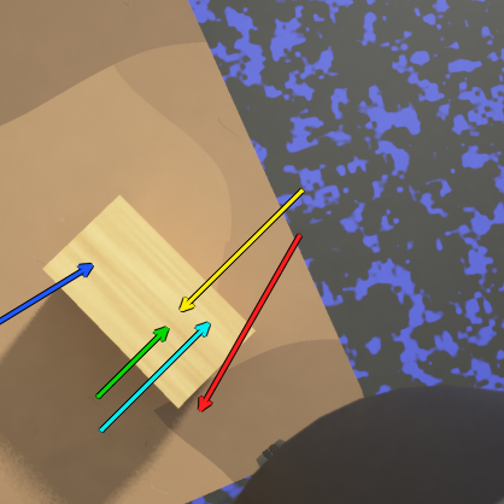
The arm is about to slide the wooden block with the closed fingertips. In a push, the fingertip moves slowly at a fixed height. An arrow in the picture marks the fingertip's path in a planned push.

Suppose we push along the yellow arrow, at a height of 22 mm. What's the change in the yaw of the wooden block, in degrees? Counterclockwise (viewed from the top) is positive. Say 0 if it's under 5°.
-20
